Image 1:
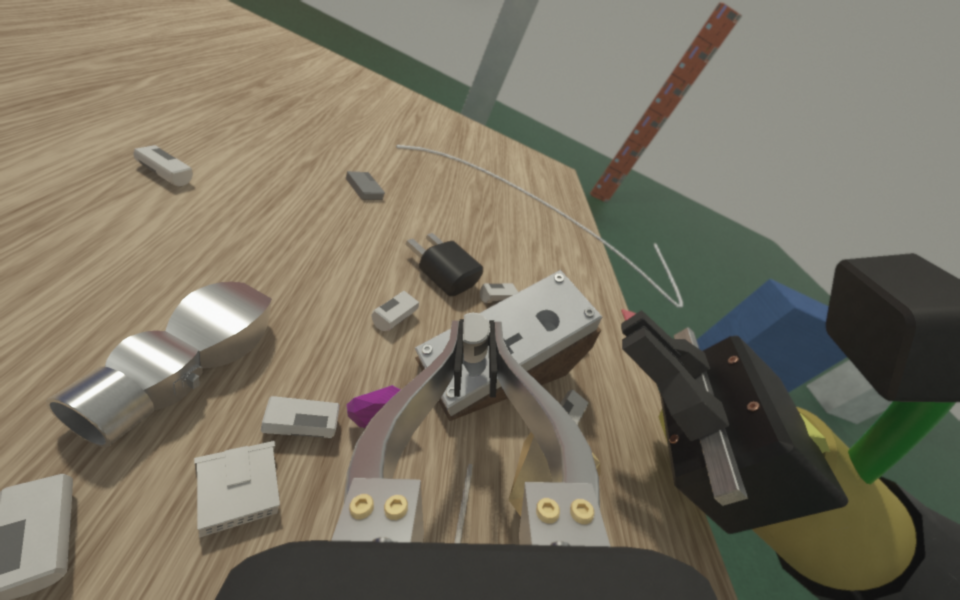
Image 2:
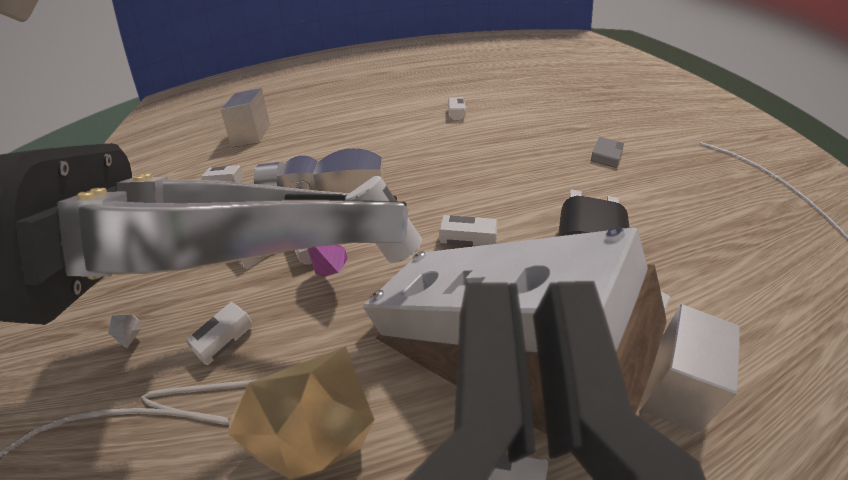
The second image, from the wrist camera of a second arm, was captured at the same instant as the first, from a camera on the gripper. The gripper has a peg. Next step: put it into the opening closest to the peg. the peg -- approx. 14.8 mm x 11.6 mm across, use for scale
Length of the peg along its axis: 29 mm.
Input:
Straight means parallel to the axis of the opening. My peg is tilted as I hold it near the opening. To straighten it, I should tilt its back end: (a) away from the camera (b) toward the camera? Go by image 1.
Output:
a
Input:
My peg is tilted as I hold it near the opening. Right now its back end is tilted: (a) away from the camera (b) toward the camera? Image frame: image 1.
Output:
b
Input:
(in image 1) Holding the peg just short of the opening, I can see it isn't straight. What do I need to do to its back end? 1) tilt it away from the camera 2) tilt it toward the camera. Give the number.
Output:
1
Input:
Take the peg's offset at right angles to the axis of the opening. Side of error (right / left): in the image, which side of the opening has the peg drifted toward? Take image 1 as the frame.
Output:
Right
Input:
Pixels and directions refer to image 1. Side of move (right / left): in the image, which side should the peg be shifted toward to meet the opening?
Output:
Left
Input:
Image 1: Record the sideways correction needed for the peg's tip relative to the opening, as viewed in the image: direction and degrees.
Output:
Right, 3°
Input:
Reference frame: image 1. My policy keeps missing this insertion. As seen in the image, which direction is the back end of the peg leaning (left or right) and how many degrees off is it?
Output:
Right, 3 degrees
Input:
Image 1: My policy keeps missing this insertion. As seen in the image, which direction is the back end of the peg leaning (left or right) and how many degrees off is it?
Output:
Right, 3 degrees
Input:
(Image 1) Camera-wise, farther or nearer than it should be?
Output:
Farther
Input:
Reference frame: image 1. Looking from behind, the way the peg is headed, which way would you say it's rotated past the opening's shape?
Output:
Clockwise.
